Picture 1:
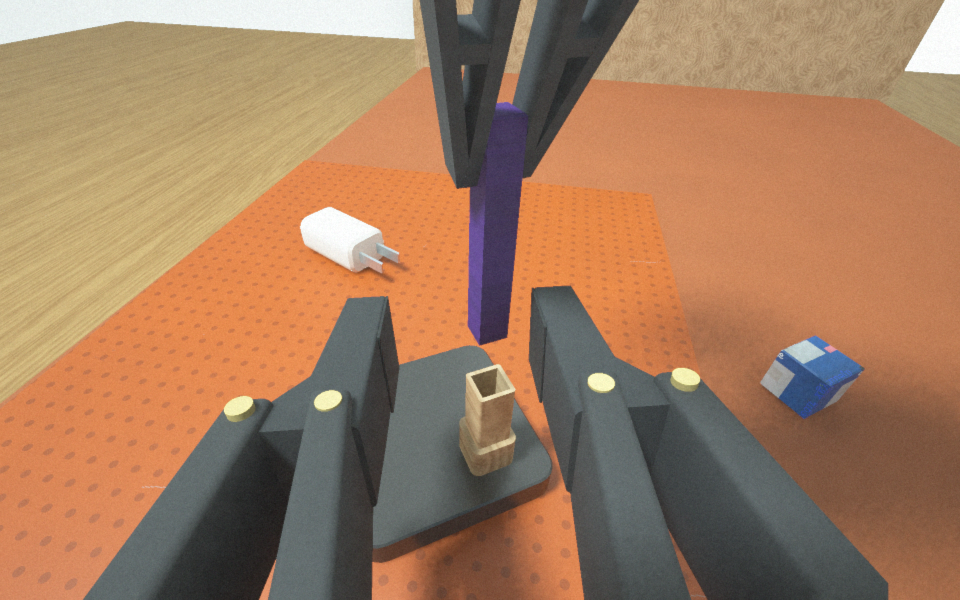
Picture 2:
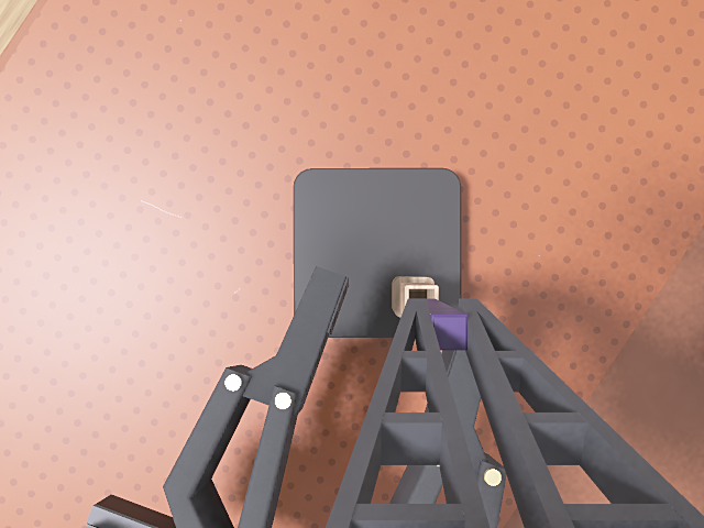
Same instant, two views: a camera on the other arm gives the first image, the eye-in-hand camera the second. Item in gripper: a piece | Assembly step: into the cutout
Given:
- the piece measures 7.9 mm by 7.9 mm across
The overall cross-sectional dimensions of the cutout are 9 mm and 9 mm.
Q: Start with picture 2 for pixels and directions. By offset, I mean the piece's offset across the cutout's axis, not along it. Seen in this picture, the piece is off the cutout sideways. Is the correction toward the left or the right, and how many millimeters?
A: Toward the right, 3 mm

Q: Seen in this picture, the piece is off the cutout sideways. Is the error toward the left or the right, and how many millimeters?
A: Toward the left, 3 mm

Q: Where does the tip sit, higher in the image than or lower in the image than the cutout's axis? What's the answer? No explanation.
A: Lower

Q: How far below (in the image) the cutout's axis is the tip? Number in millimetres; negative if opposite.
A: 1

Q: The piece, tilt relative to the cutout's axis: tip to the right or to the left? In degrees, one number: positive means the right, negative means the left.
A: 0
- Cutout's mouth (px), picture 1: x=490, y=382
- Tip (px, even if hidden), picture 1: x=487, y=333
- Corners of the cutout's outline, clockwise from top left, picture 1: x=470, y=376, x=497, y=367, x=510, y=388, x=482, y=398
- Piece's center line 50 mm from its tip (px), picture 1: x=497, y=144
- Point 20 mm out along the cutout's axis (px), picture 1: x=493, y=333
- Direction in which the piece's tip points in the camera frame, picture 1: [-0.02, 0.77, 0.64]
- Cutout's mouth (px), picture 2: x=421, y=301
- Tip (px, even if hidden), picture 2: x=421, y=310
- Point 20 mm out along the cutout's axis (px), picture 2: x=428, y=306
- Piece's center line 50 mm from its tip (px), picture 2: x=445, y=329
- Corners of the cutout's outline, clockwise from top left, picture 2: x=408, y=288, x=434, y=288, x=434, y=314, x=408, y=314
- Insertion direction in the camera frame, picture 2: [0.00, -0.01, 1.00]
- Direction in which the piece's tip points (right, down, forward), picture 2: [0.00, -0.01, 1.00]
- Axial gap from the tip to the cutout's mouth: 22 mm
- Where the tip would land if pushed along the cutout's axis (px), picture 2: x=414, y=305
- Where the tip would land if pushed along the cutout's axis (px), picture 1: x=484, y=387
